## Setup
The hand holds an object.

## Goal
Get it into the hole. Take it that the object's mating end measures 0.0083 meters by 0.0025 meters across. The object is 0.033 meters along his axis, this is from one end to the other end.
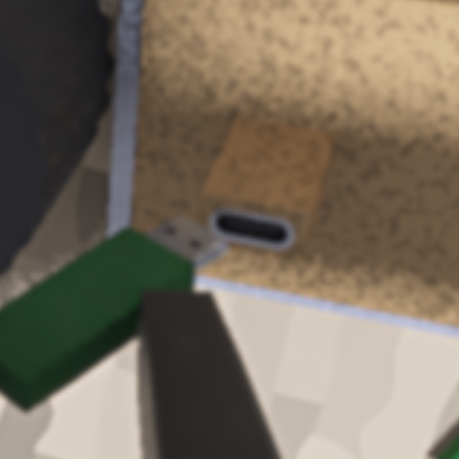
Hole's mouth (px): (251, 228)
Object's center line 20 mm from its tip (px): (80, 315)
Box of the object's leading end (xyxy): [175, 213, 229, 253]
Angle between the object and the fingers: 46°
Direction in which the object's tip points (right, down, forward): [0.72, -0.44, 0.53]
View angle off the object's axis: 53°
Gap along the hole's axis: 2.9 mm
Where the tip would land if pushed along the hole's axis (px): (207, 220)
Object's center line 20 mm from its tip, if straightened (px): (159, 330)
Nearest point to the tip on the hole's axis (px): (246, 241)

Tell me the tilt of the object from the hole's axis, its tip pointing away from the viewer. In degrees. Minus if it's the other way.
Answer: -13

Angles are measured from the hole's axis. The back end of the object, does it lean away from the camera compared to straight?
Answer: Yes

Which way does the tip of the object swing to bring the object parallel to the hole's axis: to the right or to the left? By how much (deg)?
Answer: 25° left

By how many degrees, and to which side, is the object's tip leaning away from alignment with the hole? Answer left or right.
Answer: 25 degrees, right

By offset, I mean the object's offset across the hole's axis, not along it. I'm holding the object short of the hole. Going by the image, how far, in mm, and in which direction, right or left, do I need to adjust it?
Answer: 5.1 mm, right

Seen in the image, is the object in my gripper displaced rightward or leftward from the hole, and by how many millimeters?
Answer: Leftward, 5.1 mm

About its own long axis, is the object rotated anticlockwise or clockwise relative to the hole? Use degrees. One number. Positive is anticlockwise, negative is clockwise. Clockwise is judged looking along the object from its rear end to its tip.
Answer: 1
